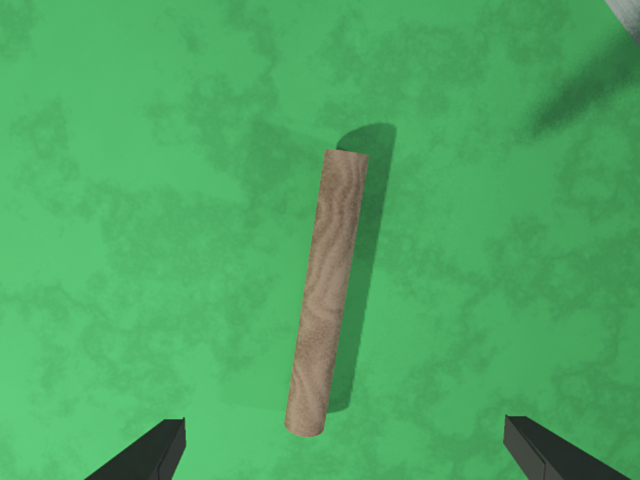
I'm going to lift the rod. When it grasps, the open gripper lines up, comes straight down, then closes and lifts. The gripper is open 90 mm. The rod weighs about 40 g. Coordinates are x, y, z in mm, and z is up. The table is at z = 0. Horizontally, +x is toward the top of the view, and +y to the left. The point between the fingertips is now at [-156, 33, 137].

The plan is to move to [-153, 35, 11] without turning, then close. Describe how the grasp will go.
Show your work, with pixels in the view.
Open fingertips: [242, 295] and [405, 294]
Their height above the table: 11 mm
Way in: clear.
The fingers overlap it by 13 mm from their tips.
Width at the pads: 24 mm
Once gripped, the pads press on it about 10° from head-on.
Weight: about 40 g
Center of mass: [324, 295], 1 mm horizontally from the middle of where it's gripped
The pads can hold that.
Answer: It's held firmly, and lifts cleanly.

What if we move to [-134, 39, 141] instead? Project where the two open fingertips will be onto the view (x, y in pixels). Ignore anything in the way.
[154, 363] and [490, 361]
